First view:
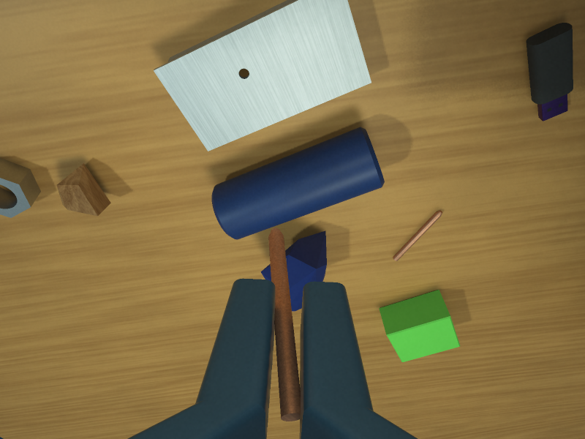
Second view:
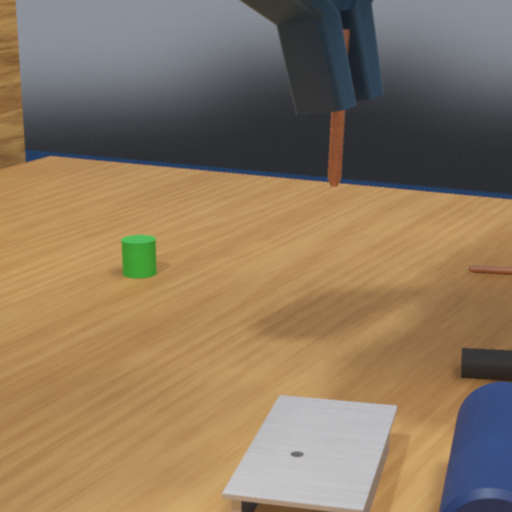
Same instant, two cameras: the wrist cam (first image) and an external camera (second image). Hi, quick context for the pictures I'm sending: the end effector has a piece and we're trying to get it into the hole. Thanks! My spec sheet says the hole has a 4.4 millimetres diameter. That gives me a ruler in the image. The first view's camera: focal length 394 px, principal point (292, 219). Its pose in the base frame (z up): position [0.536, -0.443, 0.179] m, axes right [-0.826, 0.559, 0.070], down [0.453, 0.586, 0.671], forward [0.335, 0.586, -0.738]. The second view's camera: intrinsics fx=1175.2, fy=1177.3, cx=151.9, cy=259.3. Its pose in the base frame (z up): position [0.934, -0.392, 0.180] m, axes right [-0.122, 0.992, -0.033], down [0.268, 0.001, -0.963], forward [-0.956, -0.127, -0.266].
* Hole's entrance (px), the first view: (244, 73)
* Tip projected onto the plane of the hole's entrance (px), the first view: (267, 89)
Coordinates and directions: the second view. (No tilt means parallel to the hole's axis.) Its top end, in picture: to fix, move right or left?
left
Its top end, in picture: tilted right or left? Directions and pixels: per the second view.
right
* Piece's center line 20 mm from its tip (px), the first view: (281, 293)
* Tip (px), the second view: (334, 185)
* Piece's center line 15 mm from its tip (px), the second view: (336, 137)
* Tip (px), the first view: (275, 230)
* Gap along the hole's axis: 88.0 mm
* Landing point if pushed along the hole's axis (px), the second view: (331, 449)
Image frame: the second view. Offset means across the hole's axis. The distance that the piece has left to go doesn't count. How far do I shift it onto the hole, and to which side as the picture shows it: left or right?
11.2 mm to the left
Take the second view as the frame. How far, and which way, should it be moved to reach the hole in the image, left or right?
11.2 mm left
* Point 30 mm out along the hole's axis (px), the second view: (297, 367)
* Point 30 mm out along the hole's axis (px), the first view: (242, 106)
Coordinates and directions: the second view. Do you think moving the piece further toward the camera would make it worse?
No
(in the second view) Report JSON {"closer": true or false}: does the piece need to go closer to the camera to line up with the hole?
{"closer": true}
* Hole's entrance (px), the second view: (297, 454)
